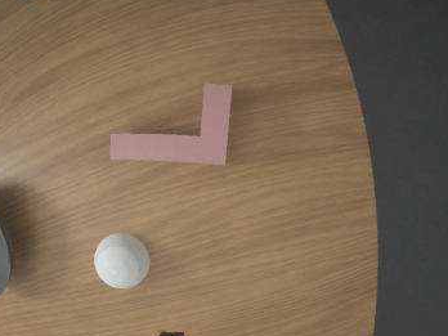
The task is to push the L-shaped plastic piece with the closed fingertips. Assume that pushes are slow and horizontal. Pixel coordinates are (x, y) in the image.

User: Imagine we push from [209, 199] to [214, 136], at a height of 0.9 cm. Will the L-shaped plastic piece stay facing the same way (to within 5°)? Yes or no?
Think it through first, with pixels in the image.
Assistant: In the image, it goes mostly up.
The center of mass is at [183, 136].
The push's line passes right of the center of mass.
Pushing up, right of the center of mass, turns it counterclockwise.
Answer: No
